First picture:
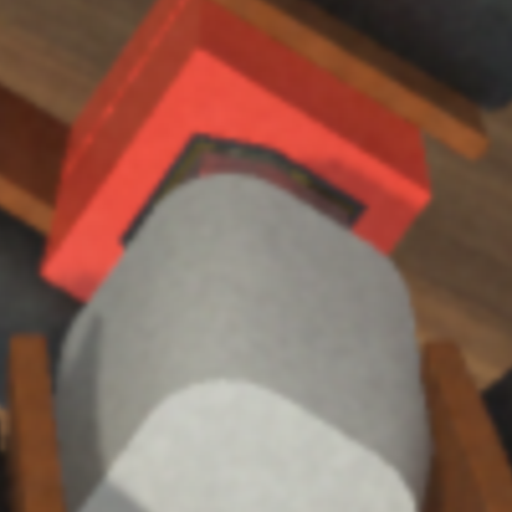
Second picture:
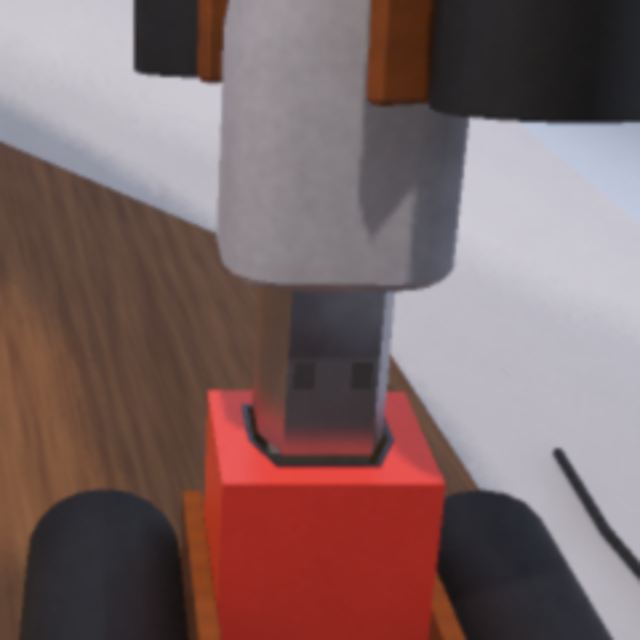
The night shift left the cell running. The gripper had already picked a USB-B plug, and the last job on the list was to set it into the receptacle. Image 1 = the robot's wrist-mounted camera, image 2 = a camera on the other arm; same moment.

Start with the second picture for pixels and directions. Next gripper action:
It's lined up and straight, so slide it straight in.
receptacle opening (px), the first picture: (233, 235)
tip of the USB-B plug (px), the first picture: (234, 236)
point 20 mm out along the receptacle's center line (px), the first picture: (228, 410)
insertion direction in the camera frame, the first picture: [0.14, -0.29, 0.95]
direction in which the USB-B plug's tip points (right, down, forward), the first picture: [0.14, -0.30, 0.95]
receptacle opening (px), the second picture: (319, 434)
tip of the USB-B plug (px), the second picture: (318, 431)
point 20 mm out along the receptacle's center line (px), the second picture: (340, 135)
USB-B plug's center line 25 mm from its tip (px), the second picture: (345, 47)
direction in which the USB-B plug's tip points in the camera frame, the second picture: [-0.01, 0.92, 0.38]
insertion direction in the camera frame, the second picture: [0.00, 0.92, 0.39]
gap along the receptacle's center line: 0.2 mm
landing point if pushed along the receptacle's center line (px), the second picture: (318, 434)
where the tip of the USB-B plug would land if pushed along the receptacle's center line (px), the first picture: (234, 235)

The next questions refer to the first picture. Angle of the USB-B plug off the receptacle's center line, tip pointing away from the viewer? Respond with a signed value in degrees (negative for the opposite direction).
0
